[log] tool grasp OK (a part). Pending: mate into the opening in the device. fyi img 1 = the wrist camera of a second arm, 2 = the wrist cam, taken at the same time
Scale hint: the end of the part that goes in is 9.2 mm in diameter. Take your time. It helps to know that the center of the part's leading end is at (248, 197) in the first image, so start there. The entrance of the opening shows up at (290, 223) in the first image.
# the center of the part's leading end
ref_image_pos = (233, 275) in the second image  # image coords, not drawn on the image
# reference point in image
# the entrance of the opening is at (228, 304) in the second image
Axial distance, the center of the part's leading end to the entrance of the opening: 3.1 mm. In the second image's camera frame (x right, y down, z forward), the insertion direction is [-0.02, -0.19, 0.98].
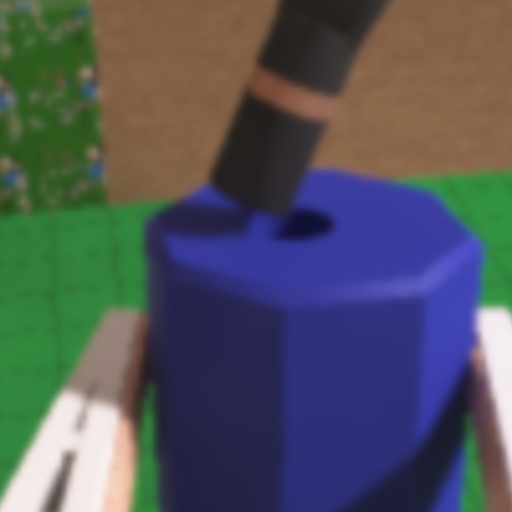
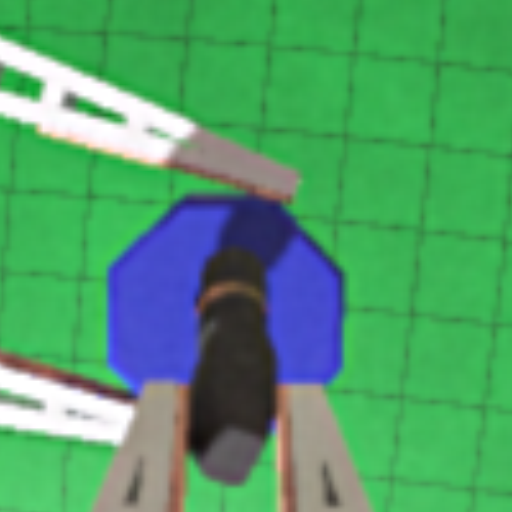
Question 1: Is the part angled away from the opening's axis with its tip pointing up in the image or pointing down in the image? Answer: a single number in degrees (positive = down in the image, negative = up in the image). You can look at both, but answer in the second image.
-22
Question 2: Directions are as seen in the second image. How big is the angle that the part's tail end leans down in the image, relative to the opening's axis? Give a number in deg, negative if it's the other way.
22
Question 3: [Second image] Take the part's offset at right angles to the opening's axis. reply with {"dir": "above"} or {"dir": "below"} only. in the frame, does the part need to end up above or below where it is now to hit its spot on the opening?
{"dir": "below"}
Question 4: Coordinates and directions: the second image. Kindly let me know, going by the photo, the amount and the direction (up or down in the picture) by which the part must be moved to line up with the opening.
Down, 4.3 mm
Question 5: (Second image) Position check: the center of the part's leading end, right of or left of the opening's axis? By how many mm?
Right, 0.7 mm
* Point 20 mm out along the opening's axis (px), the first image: (292, 36)
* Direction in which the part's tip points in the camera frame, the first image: [-0.38, 0.85, 0.35]
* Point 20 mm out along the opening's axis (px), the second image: (228, 321)
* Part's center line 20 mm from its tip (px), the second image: (232, 350)
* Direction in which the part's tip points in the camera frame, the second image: [-0.01, -0.55, 0.83]
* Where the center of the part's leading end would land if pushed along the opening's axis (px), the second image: (233, 273)
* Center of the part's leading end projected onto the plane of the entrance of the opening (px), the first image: (248, 224)
